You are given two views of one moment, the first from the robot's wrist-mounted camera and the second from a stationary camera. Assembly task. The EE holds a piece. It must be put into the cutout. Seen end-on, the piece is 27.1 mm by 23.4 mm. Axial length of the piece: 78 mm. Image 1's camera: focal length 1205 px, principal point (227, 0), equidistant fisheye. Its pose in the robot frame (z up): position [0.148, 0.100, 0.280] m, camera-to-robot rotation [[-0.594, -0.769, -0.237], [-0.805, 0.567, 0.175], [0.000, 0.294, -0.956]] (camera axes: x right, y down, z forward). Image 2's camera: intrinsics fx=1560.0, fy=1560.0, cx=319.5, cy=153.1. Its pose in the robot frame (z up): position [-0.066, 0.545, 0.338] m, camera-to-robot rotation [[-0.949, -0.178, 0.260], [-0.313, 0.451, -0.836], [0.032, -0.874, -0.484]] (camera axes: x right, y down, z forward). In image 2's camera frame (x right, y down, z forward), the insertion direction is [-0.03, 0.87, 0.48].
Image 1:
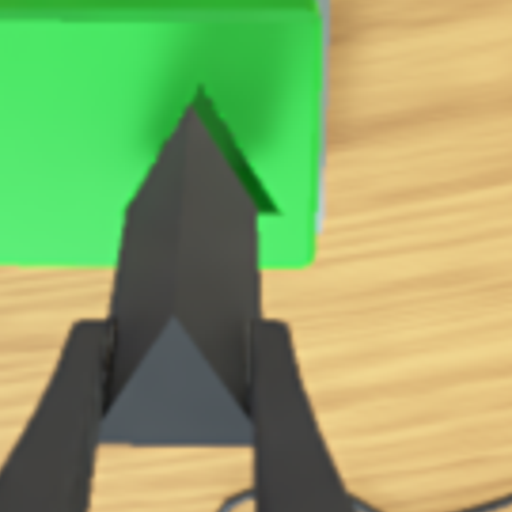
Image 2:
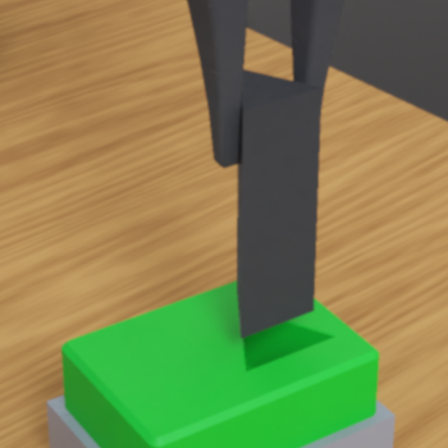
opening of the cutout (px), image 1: (201, 172)
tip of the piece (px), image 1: (190, 175)
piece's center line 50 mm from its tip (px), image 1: (182, 305)
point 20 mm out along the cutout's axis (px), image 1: (199, 216)
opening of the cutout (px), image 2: (274, 337)
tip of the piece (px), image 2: (263, 312)
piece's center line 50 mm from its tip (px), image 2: (266, 172)
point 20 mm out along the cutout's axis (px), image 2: (275, 283)
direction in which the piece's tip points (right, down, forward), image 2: [-0.03, 0.87, 0.49]
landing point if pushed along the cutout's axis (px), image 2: (263, 334)
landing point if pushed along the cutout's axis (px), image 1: (192, 158)
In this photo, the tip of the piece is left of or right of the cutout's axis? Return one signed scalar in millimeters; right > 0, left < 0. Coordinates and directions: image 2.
-3.4
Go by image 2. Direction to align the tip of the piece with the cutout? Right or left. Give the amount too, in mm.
right, 3.4 mm
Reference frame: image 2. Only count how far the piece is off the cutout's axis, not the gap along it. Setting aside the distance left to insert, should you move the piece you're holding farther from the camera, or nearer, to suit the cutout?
Nearer
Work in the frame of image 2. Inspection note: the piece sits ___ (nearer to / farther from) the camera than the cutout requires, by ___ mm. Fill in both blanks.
Farther from, 1.6 mm
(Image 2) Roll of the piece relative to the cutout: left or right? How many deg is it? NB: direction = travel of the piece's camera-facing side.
0.0°
